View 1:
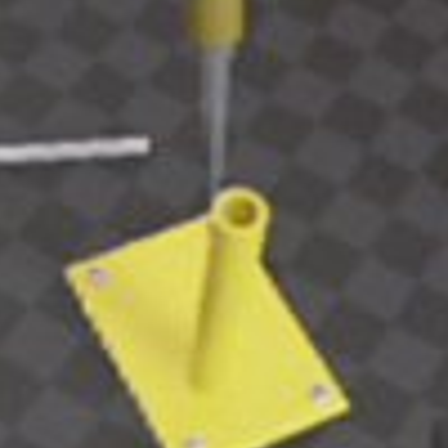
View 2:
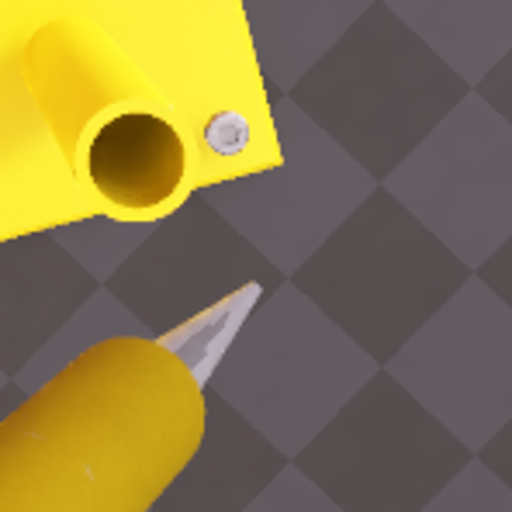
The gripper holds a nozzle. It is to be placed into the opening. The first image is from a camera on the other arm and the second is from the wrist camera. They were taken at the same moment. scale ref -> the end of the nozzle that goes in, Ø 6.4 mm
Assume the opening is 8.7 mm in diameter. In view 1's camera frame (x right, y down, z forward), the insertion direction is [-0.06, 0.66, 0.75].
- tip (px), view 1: x=214, y=210
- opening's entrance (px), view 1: x=240, y=211
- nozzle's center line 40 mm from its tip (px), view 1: x=213, y=29
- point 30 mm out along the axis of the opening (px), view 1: x=257, y=121
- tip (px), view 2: x=253, y=289
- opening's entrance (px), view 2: x=136, y=160
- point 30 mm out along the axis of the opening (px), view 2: x=180, y=223
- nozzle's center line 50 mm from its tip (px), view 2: x=90, y=451
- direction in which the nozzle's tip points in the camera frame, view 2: [0.34, -0.10, 0.93]
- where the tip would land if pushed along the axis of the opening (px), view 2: x=229, y=257
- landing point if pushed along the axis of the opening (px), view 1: x=207, y=249
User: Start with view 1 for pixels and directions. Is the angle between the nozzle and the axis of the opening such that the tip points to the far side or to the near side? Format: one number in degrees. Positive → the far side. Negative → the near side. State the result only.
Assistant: -19.6
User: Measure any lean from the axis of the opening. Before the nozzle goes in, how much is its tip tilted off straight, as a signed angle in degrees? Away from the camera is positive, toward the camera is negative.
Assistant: -19.6°
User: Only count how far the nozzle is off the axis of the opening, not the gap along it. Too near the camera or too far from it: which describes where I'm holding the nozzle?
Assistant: Too near the camera.
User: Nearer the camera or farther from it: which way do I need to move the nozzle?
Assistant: Farther from it.
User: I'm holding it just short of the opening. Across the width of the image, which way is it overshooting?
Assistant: To the left.
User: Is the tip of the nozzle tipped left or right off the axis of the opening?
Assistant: right
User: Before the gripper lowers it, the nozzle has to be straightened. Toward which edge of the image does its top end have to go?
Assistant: Right
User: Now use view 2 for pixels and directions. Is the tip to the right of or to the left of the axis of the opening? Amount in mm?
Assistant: right, 8 mm
